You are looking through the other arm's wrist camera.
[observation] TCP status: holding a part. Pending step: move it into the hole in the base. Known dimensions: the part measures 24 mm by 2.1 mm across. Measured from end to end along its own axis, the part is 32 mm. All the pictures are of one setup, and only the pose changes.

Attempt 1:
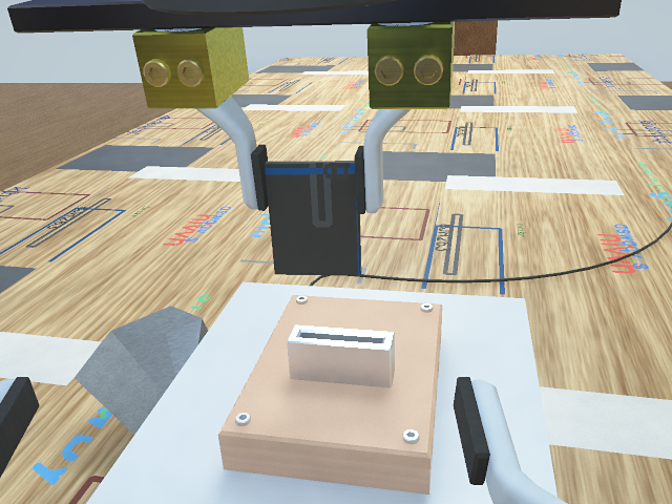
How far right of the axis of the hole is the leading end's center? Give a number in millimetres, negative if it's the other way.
-5.6
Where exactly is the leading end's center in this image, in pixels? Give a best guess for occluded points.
(318, 273)
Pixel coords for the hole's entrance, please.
(340, 336)

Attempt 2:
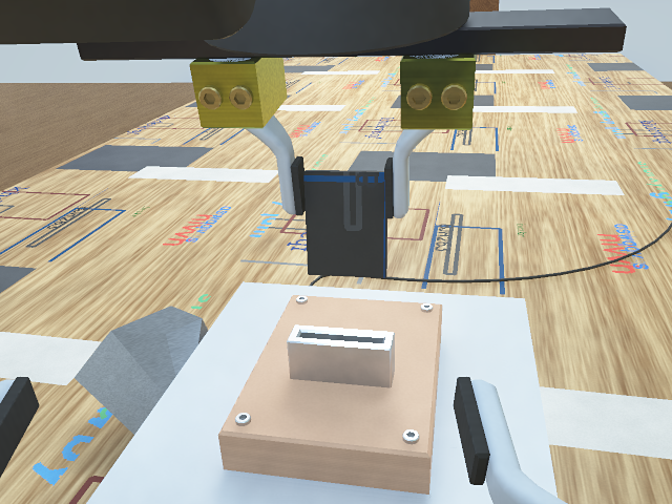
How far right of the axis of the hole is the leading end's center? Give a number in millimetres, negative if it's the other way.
+2.6
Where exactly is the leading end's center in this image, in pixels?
(347, 275)
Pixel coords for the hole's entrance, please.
(340, 336)

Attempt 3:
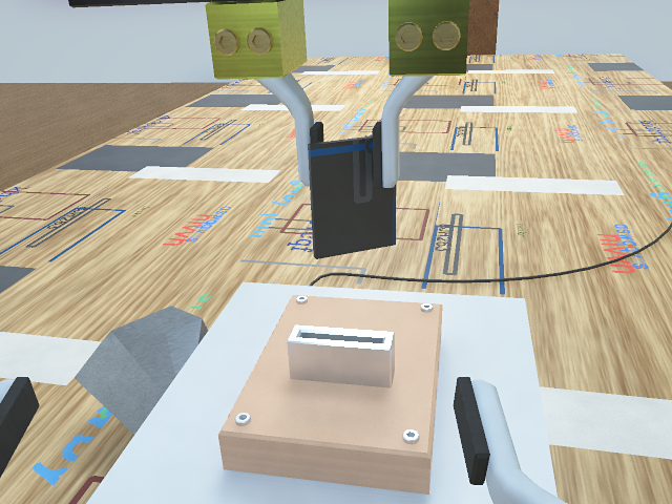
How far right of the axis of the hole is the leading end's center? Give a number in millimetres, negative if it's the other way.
+5.1
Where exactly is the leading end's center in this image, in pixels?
(355, 251)
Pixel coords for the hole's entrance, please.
(340, 336)

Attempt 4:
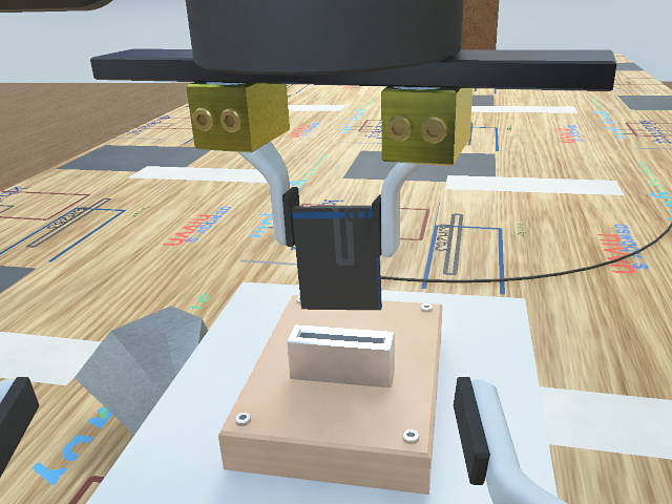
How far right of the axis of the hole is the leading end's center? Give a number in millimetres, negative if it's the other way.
+0.6
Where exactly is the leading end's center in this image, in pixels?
(341, 308)
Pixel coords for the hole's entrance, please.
(340, 336)

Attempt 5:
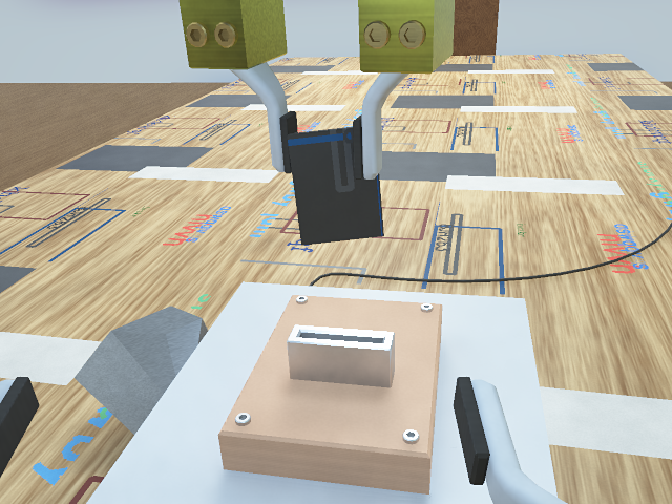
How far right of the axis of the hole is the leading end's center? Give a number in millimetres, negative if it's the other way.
+1.7
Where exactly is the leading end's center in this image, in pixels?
(342, 239)
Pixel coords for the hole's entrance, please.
(340, 336)

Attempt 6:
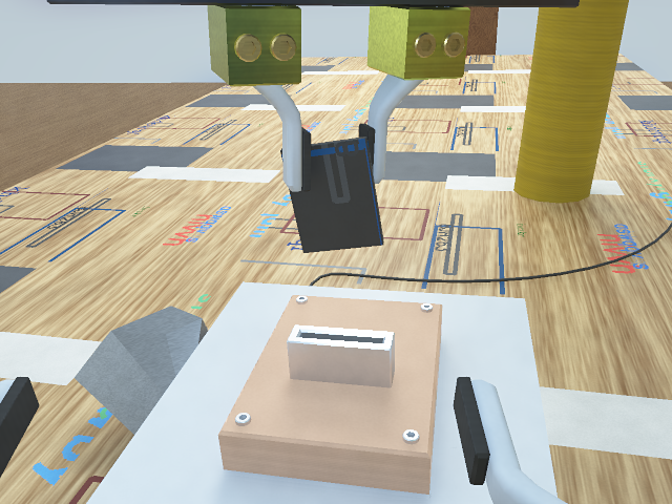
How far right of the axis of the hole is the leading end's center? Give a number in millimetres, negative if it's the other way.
+1.8
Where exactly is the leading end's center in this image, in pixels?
(343, 248)
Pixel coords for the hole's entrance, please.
(340, 336)

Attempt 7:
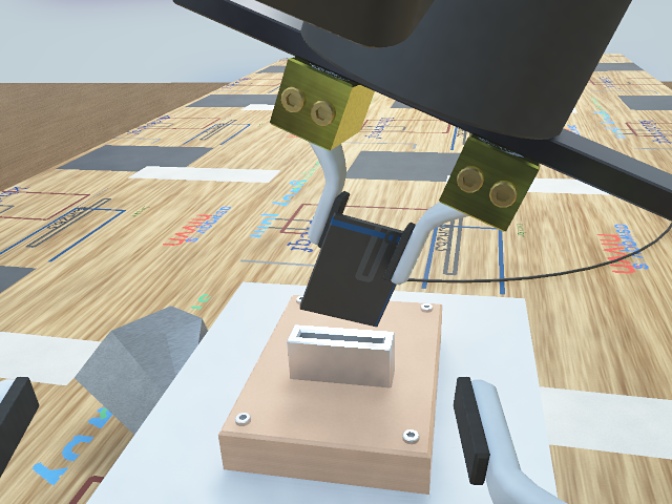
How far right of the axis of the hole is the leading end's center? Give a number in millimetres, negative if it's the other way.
-0.4
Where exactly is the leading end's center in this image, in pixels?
(338, 316)
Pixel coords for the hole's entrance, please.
(340, 336)
